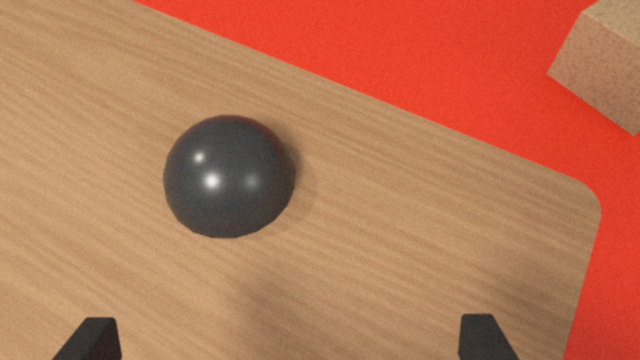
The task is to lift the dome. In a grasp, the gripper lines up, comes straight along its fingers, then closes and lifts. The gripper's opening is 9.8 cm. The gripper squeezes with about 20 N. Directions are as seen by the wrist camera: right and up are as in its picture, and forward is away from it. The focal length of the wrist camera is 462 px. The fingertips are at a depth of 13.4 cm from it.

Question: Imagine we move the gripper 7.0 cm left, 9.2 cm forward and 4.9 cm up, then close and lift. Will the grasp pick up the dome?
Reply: No

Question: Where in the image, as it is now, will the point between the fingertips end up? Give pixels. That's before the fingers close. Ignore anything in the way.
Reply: [157, 172]

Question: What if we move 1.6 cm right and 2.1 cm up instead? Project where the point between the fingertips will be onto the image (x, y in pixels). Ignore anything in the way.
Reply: [343, 262]
